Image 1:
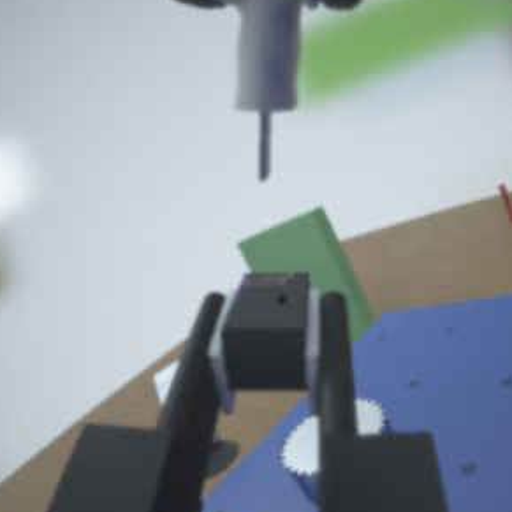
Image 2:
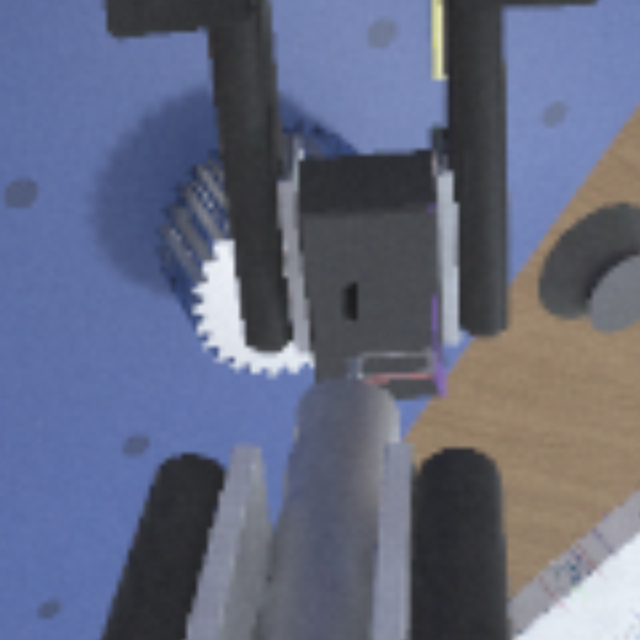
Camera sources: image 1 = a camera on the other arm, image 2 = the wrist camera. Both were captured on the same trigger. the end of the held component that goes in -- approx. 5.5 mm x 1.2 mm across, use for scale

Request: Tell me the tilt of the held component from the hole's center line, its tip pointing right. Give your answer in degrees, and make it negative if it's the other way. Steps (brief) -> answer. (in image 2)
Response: Tip at (355, 372)
30 mm back along its center line: (334, 537)
If it were straight, that would be at (360, 572)
The difference has a component of 24.7 px left
At about 11.22 px/mm, that's 24.7 / 11.22 = 2.2 mm
Its back end leans asin(2.2 / 30) = 4° that way, so its tip points right
=> 4
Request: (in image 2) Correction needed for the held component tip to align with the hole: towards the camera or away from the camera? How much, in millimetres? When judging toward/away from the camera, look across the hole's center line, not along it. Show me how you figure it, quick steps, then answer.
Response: Image 2: tip at (355, 372), hole at (350, 304)
Image 1: tip at (265, 178), hole at (282, 298)
Let g be the gap along the axis, d the offset away from image 2's camera, and s the offset to the right in image 2
s ≈ 0.6 mm
In image 2 it looks 7.3 mm out along the axis: 0.55 g + 0.83 d = 7.3
In image 1 it looks 22.0 mm out along the axis: 0.9 g + 0.42 d + 0.07 s = 22.0
Solving: g = 29.4 mm, d = -10.7 mm
=> away, 10.7 mm
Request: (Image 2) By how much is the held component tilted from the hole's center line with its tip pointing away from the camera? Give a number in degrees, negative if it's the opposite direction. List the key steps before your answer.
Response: If it were straight, the held component would be seen about 37° from end-on
It's seen about 29° from end-on
Its back end leans 37 - 29 = 8° towards the camera, so its tip points away from the camera
=> 8
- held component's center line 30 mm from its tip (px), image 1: (270, 11)
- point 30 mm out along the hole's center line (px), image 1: (277, 166)
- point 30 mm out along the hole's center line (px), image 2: (352, 452)
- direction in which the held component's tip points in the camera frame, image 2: [-0.03, -0.58, 0.81]
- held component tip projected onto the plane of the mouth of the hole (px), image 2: (354, 234)
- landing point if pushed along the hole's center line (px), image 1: (272, 320)
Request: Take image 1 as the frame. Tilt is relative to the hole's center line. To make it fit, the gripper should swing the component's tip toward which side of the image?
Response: Right
